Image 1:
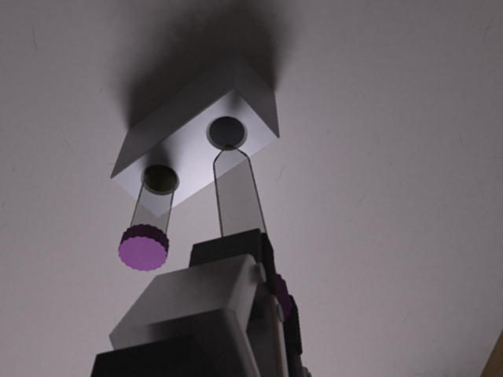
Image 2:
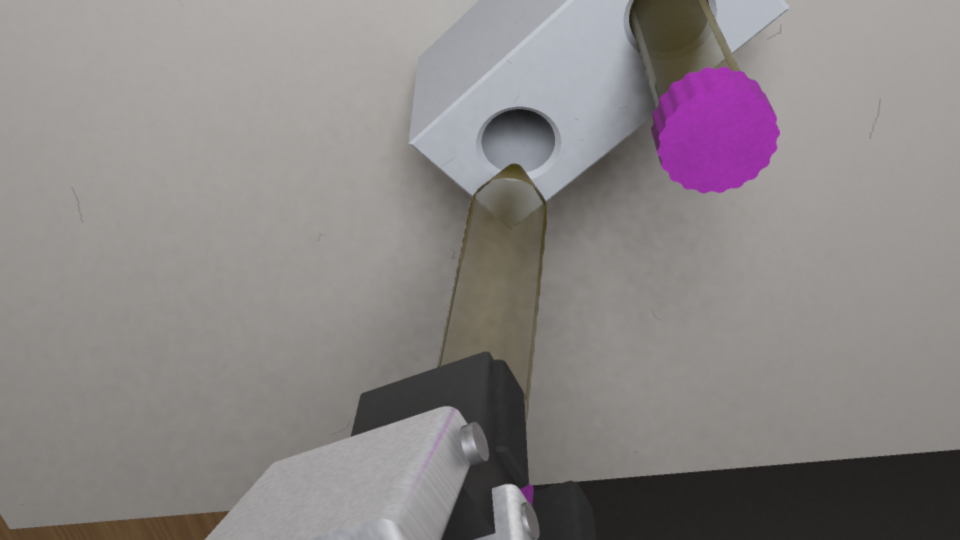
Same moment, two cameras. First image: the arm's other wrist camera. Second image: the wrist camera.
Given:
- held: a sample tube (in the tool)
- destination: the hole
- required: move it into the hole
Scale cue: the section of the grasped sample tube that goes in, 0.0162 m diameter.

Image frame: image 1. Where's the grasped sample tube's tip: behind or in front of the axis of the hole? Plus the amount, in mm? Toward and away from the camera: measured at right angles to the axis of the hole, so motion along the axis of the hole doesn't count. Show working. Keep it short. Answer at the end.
Image 1: tip at (228, 148), hole at (226, 133)
Image 2: tip at (514, 171), hole at (518, 144)
Let g be the gap along the axis, d the offset away from image 1's camera, and s the offset to the right in image 1
s ≈ 1.2 mm
In image 1 it looks 6.5 mm out along the axis: 0.51 g + 0.86 d = 6.5
In image 2 it looks 5.6 mm out along the axis: 0.5 g - 0.86 d - 0.04 s = 5.6
Solving: g = 12.0 mm, d = 0.4 mm
So: 0.4 mm behind
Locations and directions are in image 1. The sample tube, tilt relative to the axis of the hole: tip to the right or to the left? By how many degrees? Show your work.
Tip at (228, 148)
50 mm back along its center line: (241, 217)
If it were straight, that would be at (225, 221)
The difference has a component of 15.6 px to the right
At about 2.74 px/mm, that's 15.6 / 2.74 = 5.7 mm
Its tail end leans asin(5.7 / 50) = 7° that way, so its tip points to the left
So: 7° left
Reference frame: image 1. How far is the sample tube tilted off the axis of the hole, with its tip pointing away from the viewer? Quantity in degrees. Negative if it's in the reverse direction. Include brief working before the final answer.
Tip at (228, 148)
50 mm back along its center line: (241, 217)
If it were straight, that would be at (225, 221)
The difference has a component of 4.0 px toward the viewer
At about 2.07 px/mm, that's 4.0 / 2.07 = 1.9 mm
Its tail end leans asin(1.9 / 50) = 2° that way, so its tip points away from the viewer
So: 2
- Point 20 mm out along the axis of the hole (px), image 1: (225, 157)
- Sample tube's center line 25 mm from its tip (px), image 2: (504, 241)
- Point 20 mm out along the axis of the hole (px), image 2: (521, 192)
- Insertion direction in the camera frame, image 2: [0.00, -0.60, 0.80]
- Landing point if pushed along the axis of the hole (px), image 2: (513, 143)
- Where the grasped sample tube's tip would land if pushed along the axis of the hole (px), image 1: (229, 134)
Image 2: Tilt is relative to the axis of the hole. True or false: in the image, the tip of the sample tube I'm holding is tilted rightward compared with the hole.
True
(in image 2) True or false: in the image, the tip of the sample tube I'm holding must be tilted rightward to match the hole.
False
